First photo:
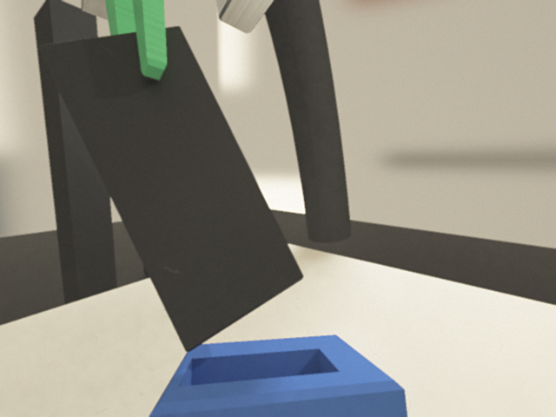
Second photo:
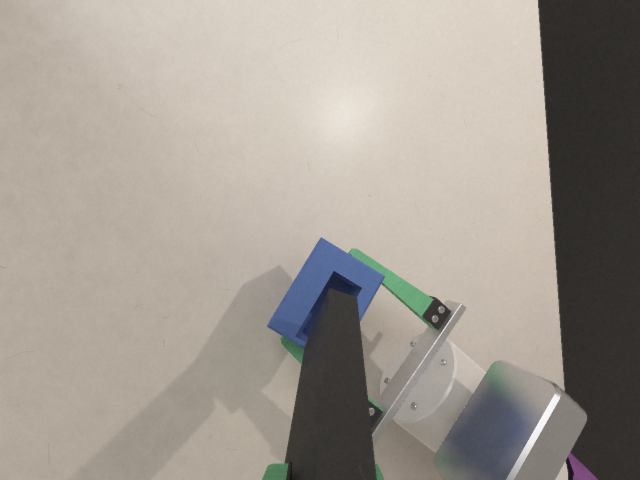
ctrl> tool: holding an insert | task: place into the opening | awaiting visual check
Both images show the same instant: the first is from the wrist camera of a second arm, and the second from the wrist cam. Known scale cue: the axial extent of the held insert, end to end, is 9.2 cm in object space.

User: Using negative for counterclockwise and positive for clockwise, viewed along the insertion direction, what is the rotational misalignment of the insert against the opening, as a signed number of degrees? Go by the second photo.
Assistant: -12°
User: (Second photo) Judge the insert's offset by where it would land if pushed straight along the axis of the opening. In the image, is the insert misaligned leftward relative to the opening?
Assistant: Yes
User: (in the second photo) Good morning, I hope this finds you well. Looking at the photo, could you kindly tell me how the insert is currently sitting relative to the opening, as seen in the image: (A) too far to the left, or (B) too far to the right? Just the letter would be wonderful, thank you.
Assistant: A
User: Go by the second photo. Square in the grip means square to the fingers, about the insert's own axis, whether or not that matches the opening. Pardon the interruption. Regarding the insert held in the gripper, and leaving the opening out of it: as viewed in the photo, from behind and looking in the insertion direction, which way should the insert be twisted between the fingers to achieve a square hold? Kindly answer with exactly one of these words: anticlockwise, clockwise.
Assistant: anticlockwise
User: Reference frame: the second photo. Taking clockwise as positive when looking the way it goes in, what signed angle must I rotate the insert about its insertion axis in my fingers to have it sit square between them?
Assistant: -21°
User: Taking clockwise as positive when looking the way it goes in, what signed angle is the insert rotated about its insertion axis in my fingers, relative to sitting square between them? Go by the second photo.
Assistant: 21°
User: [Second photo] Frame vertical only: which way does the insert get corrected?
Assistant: Toward the top
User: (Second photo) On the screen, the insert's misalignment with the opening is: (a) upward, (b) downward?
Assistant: (b) downward
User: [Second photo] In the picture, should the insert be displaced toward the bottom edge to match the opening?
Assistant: No
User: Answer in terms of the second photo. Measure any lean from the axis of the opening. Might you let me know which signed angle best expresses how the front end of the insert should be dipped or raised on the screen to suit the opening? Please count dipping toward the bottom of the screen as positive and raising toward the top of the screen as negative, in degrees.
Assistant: +25°
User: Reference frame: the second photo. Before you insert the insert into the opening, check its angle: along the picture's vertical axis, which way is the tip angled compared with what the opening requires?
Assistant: Up
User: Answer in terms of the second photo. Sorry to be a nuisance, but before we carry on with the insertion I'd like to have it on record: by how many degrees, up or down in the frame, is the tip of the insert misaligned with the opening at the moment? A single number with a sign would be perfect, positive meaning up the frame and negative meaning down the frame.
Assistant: +25°
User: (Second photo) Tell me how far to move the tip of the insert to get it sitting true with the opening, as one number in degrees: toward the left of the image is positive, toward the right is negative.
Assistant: 8°
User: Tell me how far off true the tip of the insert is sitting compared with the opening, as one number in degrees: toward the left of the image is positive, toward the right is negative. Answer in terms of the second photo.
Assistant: -8°
